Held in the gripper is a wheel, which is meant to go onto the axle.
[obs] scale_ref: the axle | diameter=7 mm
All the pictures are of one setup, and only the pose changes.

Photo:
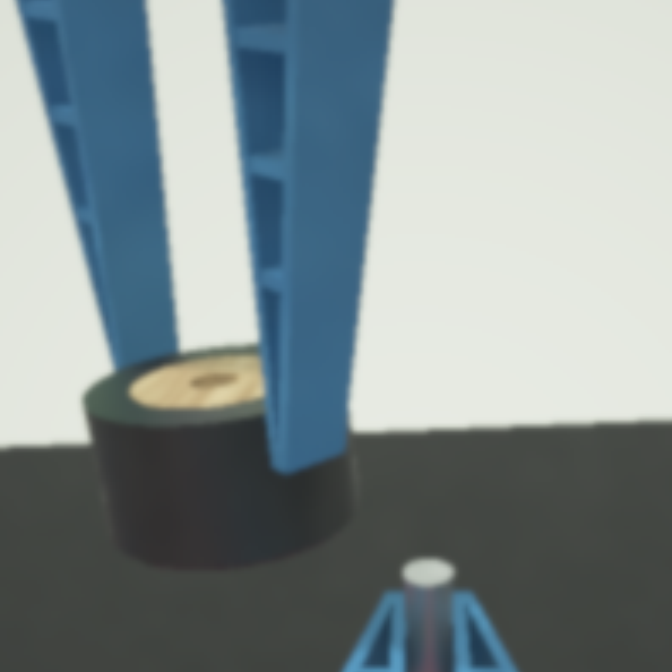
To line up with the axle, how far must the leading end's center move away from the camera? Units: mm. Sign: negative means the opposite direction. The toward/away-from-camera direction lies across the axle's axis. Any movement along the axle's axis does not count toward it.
-14.7

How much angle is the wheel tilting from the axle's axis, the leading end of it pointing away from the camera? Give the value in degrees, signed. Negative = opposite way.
-4

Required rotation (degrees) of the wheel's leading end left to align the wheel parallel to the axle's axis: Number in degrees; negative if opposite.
3

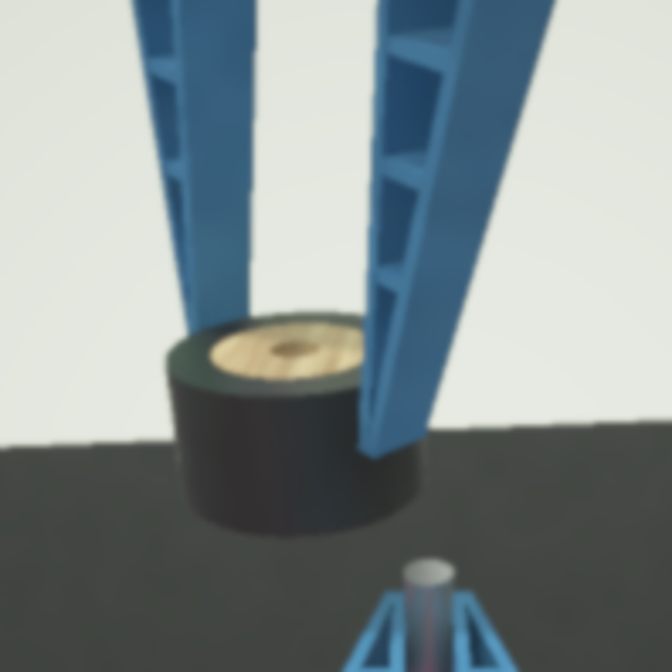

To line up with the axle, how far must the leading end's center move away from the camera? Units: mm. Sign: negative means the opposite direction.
-19.2

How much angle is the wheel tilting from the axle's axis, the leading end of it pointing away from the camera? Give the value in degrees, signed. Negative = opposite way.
-1

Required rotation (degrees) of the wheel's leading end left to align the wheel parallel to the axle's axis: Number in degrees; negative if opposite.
1

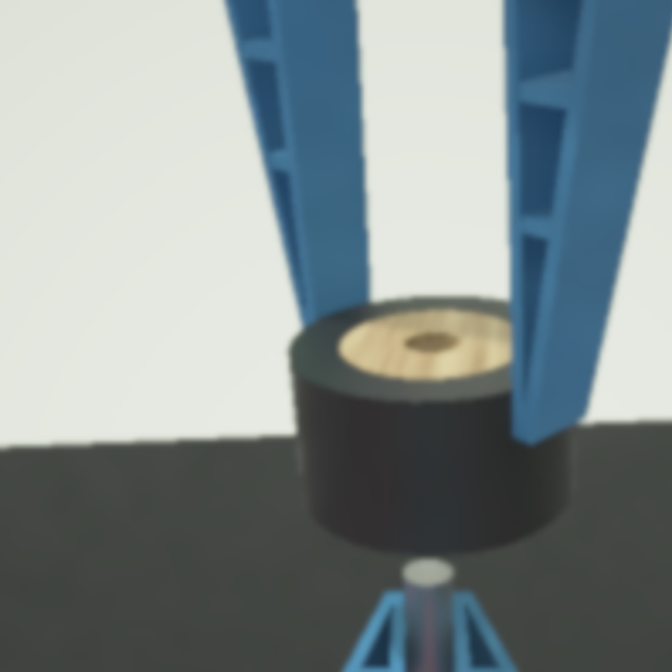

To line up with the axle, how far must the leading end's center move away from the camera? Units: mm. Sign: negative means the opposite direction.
-1.3

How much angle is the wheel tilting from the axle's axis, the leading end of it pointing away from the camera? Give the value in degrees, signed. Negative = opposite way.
1

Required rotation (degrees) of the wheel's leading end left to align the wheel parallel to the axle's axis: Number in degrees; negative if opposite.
1

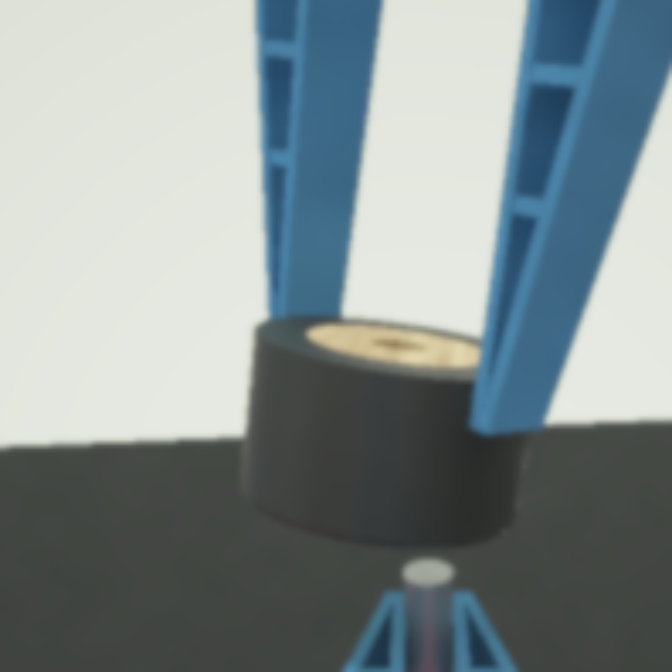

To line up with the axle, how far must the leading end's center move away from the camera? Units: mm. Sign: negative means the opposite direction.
2.0

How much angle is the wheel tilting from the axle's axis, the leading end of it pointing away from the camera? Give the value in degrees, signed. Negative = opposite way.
-10

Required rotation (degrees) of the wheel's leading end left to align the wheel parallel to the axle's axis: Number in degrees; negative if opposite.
-9

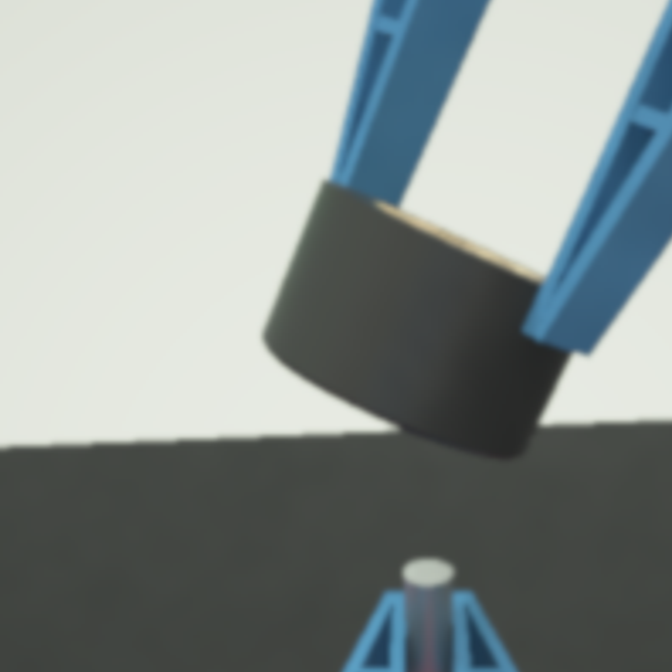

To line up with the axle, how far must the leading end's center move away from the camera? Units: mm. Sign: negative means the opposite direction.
1.0

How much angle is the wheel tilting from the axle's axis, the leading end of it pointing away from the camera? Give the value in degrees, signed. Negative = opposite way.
-11

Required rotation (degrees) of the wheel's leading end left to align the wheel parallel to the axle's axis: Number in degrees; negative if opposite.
-25

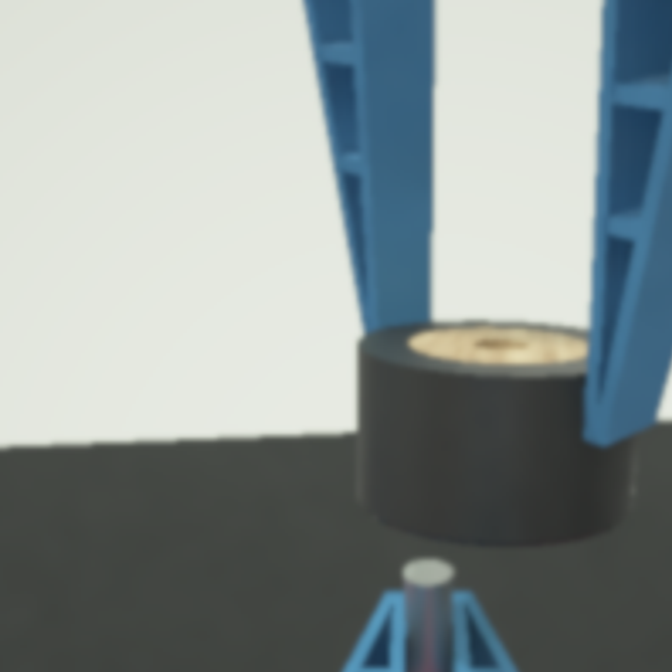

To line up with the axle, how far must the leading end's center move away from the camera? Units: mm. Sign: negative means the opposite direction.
0.7

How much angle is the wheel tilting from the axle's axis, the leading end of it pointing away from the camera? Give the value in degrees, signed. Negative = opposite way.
-9

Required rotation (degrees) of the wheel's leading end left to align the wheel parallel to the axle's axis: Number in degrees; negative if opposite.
-2

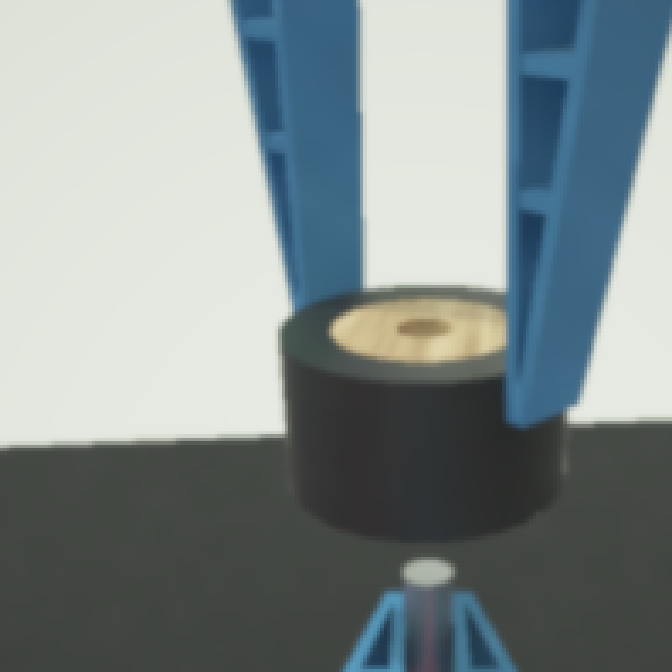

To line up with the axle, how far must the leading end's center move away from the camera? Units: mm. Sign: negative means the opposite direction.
0.0

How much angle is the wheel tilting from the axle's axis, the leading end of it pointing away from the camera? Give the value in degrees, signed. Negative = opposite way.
0

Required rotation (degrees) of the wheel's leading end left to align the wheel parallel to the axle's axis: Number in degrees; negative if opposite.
0

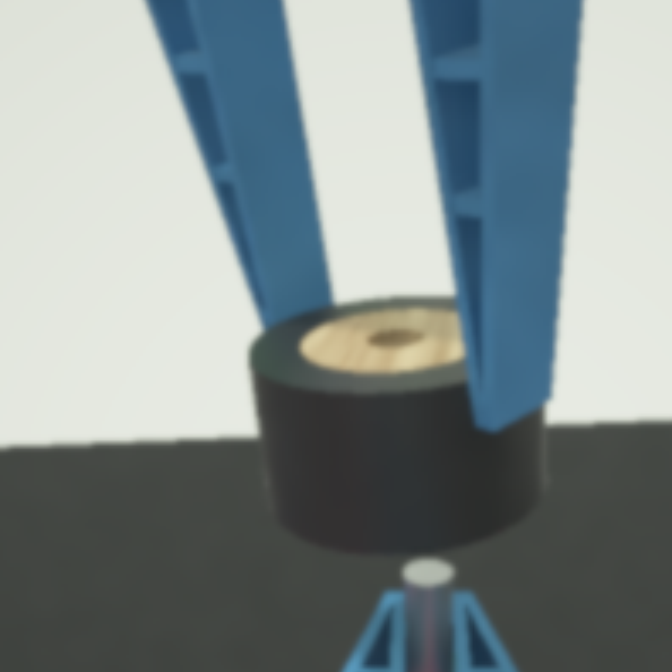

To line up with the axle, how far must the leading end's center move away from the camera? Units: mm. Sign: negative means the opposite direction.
2.3

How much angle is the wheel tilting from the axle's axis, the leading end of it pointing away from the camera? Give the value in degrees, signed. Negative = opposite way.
-1

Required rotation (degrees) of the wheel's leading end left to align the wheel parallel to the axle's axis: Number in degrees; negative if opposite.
3
